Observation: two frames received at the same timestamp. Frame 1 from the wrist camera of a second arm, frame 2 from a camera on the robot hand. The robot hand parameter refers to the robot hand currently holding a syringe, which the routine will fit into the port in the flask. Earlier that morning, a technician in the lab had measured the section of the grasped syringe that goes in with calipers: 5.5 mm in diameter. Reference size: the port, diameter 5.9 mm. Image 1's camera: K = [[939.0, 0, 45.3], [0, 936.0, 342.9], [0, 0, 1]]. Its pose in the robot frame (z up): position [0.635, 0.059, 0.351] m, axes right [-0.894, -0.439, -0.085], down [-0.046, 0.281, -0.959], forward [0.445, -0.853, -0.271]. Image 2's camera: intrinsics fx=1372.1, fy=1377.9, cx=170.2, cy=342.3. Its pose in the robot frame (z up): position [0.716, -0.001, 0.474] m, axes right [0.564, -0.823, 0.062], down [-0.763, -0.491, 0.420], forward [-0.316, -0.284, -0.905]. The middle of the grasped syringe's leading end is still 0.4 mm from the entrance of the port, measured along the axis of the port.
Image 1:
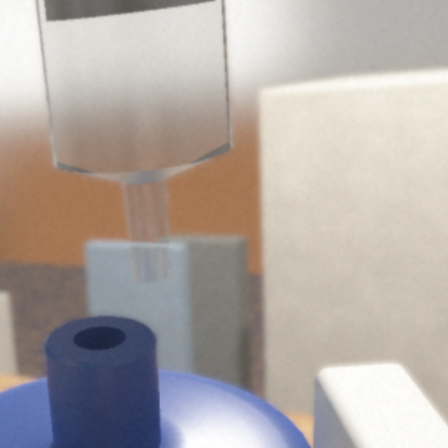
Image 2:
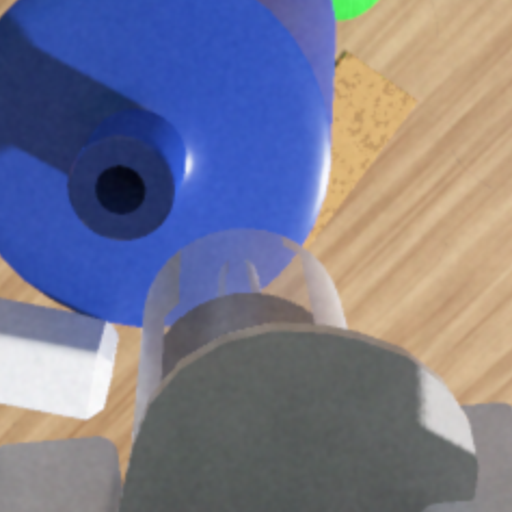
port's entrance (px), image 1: (99, 338)
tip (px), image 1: (152, 277)
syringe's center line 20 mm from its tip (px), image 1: (138, 115)
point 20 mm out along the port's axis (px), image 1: (87, 162)
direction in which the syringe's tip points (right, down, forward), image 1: [0.12, 0.93, 0.35]
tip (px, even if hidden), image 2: (237, 275)
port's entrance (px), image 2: (120, 190)
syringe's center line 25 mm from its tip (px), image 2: (245, 358)
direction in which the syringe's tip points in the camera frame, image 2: [0.02, -0.38, 0.92]
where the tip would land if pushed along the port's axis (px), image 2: (238, 274)
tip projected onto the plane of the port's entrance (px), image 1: (152, 279)

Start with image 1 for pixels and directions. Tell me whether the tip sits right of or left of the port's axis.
right

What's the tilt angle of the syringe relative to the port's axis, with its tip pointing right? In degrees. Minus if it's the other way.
2

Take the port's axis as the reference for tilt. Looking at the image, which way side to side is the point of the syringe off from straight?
Right

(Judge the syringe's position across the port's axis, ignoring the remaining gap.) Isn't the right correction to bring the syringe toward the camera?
Yes

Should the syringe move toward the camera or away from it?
toward

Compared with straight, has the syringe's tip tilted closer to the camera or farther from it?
Closer to the camera.

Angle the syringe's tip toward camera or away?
away

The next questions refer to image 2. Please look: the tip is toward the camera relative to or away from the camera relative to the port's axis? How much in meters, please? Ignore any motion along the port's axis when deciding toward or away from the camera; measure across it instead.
0.0048 m away

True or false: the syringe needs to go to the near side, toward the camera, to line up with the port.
True

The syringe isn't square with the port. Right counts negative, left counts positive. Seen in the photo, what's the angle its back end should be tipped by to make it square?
5°

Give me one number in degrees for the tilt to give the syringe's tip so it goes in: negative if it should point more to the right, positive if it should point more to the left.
-5°
